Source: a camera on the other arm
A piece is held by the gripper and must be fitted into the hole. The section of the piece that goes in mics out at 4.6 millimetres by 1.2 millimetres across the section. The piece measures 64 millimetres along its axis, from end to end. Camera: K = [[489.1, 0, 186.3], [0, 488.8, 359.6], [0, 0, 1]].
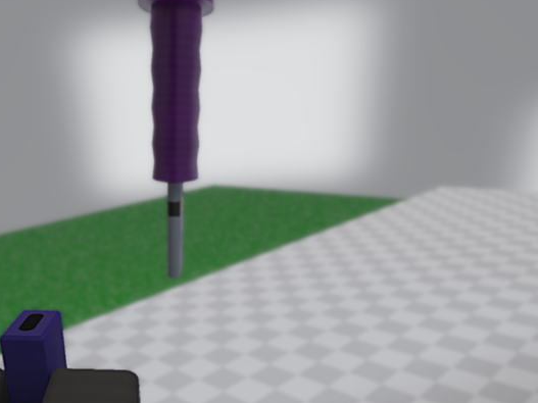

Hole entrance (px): (31, 321)
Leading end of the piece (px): (175, 271)
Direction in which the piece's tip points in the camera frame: [-0.02, 0.89, 0.46]
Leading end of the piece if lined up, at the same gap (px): (21, 252)
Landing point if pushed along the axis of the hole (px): (174, 345)
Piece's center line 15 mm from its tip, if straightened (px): (176, 101)

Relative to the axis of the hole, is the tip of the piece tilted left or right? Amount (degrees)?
0°

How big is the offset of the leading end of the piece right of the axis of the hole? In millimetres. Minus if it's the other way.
15.6

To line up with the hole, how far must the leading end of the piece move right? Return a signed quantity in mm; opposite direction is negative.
-15.6

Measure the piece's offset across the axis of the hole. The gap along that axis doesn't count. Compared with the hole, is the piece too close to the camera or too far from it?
Too close

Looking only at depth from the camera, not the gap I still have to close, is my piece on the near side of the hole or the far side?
It's on the near side.
